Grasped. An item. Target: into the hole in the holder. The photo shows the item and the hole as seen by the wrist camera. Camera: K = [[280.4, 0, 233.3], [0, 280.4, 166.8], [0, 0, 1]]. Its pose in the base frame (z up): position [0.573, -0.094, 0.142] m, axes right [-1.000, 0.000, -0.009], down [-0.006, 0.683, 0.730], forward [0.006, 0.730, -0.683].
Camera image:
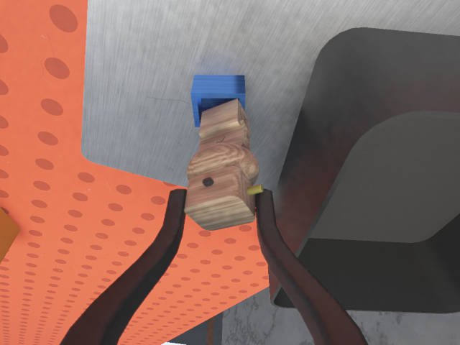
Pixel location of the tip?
[226, 114]
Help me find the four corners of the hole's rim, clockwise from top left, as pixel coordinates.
[196, 98], [239, 98], [239, 123], [199, 123]
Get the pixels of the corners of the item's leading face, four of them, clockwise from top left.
[203, 111], [237, 98], [248, 118], [215, 129]
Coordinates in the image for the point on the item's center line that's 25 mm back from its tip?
[224, 148]
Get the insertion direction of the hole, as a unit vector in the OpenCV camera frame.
[0.01, -0.73, 0.68]
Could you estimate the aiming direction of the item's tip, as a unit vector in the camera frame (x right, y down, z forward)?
[0.02, -0.76, 0.65]
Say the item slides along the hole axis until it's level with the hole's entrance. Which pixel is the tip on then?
[226, 114]
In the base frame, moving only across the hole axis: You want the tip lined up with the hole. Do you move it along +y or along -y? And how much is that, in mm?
1.8 mm -y
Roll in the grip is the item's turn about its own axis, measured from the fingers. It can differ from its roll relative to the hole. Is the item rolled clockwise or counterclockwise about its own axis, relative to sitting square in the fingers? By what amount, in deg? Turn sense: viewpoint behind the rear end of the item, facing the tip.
24.8 degrees counterclockwise
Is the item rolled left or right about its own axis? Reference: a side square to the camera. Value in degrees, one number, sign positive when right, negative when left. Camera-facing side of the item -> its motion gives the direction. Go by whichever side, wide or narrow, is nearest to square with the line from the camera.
-28.5
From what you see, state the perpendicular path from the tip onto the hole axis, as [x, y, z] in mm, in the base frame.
[3.8, -1.8, 0.0]
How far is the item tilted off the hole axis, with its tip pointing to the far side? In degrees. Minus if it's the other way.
-2.8
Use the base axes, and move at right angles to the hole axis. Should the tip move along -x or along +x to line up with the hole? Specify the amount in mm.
3.8 mm +x
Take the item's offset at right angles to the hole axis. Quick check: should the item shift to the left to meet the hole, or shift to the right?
It should shift to the left.
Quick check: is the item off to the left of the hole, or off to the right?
It's off to the right.
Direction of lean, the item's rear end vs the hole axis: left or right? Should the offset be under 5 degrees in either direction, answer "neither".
neither
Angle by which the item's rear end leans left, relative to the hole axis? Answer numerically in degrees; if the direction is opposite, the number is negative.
0.3
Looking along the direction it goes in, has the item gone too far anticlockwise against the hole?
Yes
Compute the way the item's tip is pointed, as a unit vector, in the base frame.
[-0.01, -0.05, -1.00]
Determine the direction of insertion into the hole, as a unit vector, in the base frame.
[0.00, 0.00, -1.00]
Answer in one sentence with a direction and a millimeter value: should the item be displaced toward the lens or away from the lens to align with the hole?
It should be displaced 1.5 mm toward the lens.
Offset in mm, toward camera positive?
-1.5 mm
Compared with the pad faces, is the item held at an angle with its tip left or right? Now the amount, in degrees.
1.0 degrees right
